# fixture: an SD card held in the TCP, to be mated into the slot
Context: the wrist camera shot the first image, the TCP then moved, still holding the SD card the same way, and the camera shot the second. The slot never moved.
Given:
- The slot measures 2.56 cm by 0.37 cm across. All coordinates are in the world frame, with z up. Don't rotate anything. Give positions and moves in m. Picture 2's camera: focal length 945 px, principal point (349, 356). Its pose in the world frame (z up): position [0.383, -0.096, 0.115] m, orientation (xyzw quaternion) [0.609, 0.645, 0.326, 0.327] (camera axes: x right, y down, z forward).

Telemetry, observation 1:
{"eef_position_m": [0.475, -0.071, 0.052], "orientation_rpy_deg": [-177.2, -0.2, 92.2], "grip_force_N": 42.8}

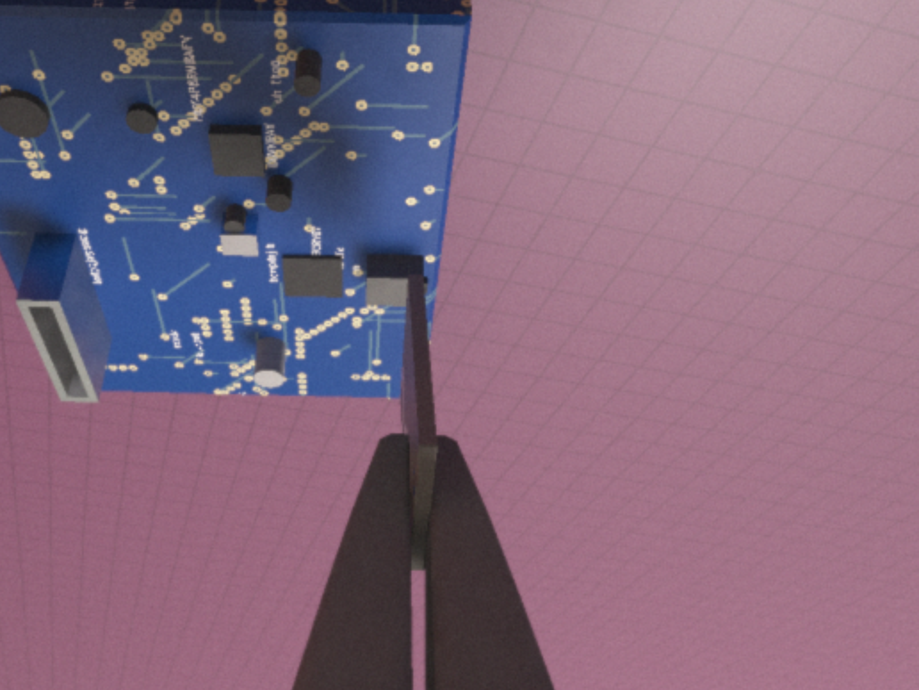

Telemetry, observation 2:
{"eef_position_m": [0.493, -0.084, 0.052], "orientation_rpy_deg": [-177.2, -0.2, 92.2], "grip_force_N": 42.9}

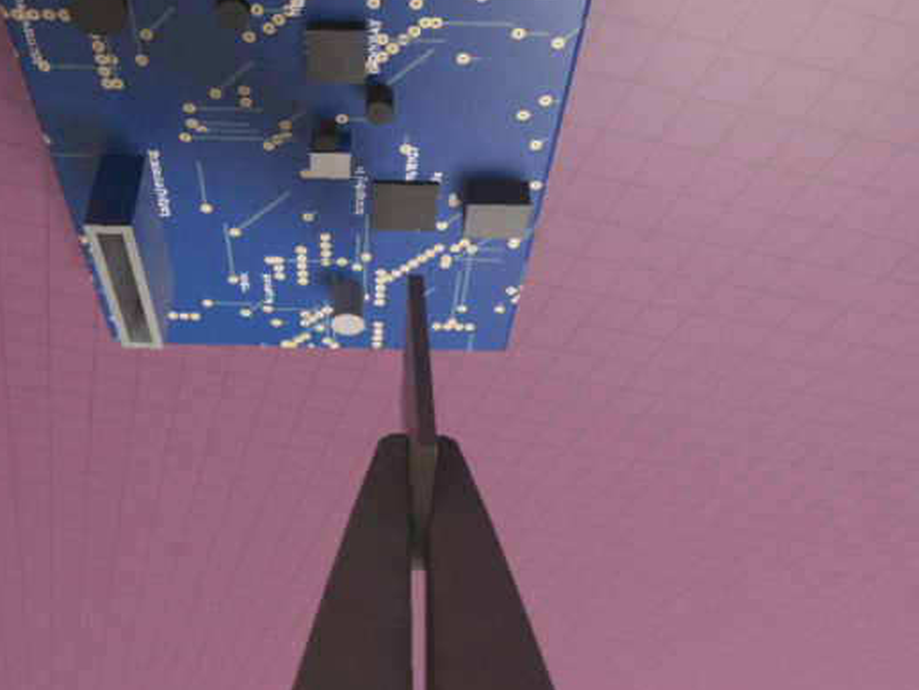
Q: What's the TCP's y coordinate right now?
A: -0.084
